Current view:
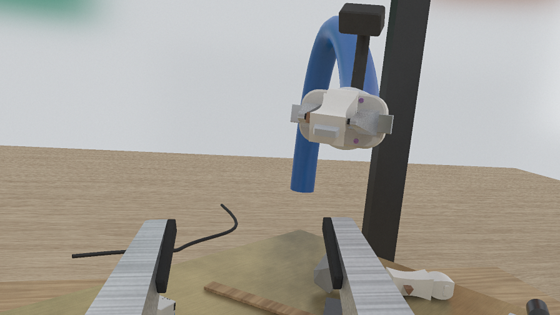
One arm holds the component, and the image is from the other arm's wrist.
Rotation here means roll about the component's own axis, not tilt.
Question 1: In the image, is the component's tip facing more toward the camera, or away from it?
toward

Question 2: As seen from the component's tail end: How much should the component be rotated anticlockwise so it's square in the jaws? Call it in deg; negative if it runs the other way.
-1.2
